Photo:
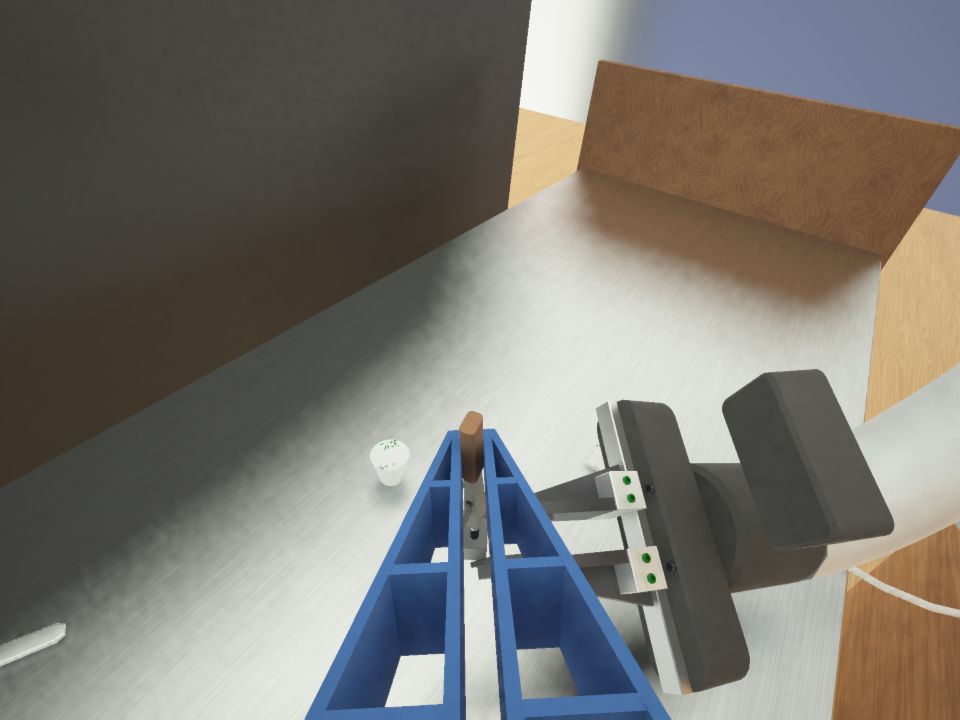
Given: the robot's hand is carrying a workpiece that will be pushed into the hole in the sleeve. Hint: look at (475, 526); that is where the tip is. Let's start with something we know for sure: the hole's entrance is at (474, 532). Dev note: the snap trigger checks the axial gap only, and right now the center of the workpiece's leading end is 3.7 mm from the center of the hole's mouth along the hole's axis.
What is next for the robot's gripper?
Swing the workpiece's rear end 12.5° down in the image, pivoting on its tip. Twist it 18.8° counterclockwise, as seen from its rear end. Move the workpiece 1.5 mm down in the image. Then guide it straight in.

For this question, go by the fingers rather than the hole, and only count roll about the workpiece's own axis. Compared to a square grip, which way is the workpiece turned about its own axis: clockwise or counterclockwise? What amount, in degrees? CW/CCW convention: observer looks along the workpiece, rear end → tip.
clockwise, 25.7°
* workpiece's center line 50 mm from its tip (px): (472, 447)
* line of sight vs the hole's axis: 12.4°
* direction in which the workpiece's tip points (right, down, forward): [0.01, 0.70, 0.72]
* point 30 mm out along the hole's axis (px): (473, 511)
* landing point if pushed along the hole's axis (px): (475, 528)
